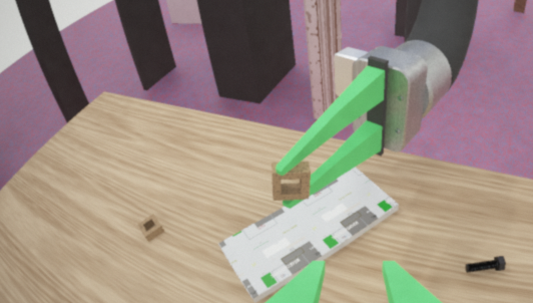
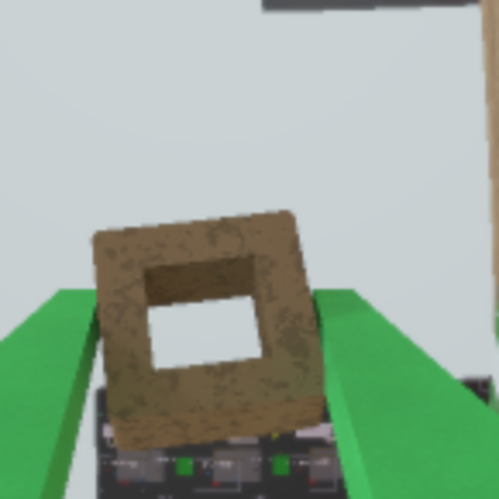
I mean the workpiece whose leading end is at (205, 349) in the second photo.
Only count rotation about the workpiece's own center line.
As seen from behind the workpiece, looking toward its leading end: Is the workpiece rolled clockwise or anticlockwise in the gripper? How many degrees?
anticlockwise, 7°
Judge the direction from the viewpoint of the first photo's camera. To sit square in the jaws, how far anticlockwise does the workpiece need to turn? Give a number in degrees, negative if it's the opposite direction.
7
